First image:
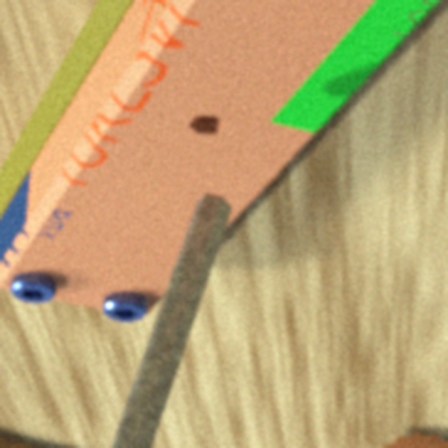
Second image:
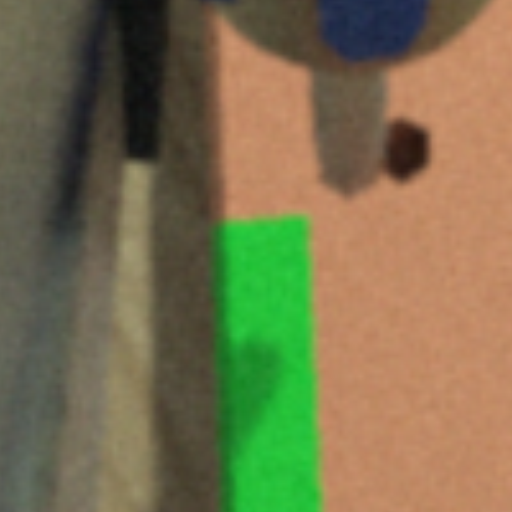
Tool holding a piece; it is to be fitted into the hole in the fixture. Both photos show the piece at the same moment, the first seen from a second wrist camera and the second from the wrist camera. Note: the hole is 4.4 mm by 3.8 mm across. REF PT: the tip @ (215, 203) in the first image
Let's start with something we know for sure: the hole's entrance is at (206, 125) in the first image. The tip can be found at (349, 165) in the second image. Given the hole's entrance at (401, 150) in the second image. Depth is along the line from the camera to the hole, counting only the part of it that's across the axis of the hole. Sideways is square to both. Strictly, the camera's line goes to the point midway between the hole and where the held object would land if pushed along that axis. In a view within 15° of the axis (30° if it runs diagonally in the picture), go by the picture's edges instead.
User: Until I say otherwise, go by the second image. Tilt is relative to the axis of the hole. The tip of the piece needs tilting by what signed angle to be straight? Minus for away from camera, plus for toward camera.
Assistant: +14°
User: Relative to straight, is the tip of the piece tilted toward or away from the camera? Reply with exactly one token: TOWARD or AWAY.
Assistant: AWAY
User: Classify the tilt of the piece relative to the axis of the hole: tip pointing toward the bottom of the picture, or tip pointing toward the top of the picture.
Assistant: Down
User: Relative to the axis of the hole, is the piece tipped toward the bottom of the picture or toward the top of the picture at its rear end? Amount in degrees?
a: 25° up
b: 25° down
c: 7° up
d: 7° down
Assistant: c
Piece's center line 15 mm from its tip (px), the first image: (177, 311)
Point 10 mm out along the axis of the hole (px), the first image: (203, 200)
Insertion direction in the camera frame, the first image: [0.07, -0.94, 0.32]
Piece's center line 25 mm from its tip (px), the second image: (349, 100)
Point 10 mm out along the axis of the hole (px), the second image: (360, 129)
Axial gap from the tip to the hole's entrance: 11.6 mm
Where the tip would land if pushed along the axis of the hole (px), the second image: (397, 187)
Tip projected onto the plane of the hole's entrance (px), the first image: (218, 115)
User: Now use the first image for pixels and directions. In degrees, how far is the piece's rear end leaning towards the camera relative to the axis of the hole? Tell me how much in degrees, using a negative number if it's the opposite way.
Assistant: 6
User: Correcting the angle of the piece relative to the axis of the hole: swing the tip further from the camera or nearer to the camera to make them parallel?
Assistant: Nearer
